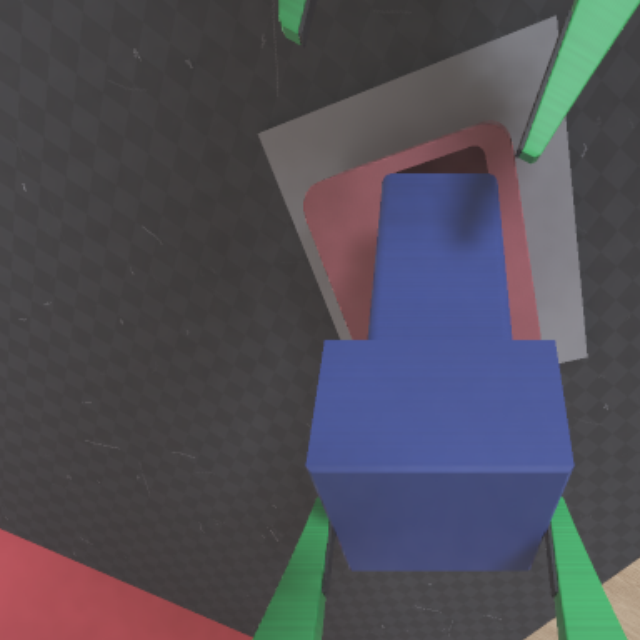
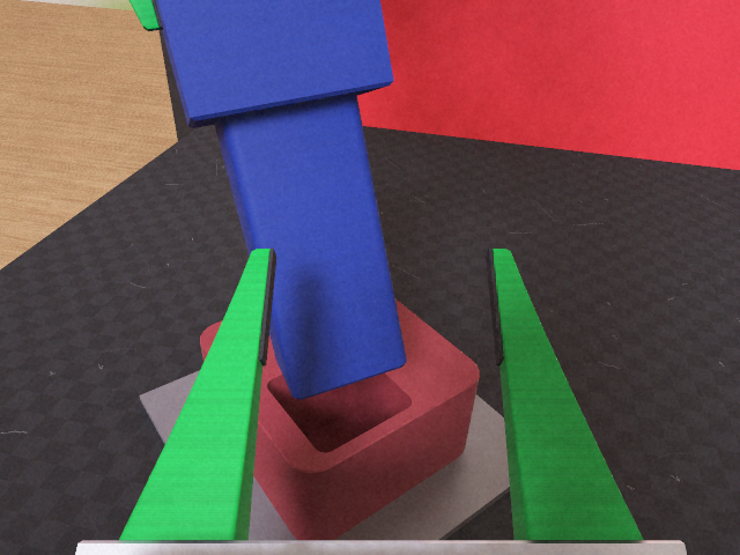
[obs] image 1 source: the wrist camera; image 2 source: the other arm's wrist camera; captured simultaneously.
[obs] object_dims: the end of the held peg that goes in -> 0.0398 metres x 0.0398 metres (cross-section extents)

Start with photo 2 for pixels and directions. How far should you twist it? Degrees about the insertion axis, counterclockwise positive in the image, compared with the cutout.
+17
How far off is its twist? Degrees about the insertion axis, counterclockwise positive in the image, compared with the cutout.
-17
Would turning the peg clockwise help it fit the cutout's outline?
No.
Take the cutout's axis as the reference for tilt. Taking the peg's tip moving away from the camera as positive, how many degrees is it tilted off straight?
-19°
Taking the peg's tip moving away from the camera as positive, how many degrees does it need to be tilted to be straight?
19°
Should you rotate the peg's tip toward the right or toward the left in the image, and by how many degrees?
Toward the left, 12°
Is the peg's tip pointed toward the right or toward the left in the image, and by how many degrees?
Toward the right, 12°
